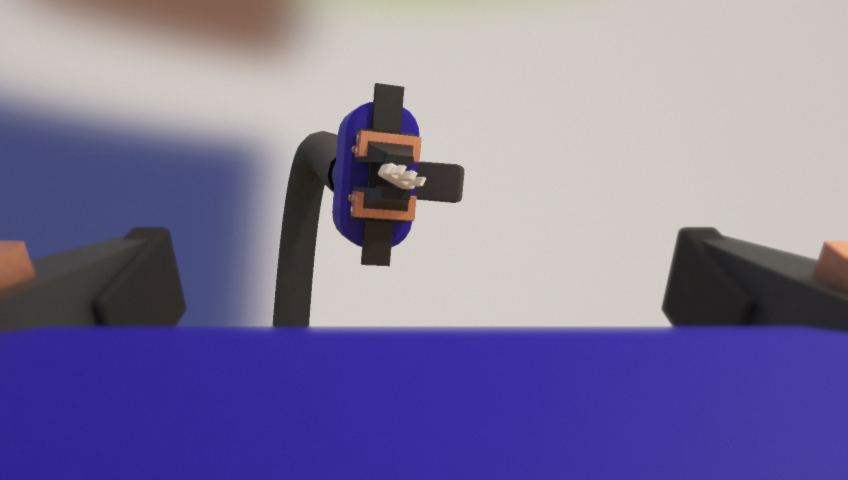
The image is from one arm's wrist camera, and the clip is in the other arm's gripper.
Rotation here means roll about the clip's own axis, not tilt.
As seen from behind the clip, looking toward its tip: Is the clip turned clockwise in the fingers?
no

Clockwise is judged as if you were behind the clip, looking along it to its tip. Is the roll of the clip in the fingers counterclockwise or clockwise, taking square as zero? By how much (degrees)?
counterclockwise, 24 degrees

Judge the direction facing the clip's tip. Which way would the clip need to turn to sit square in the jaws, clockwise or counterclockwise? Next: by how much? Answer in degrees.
counterclockwise, 24 degrees
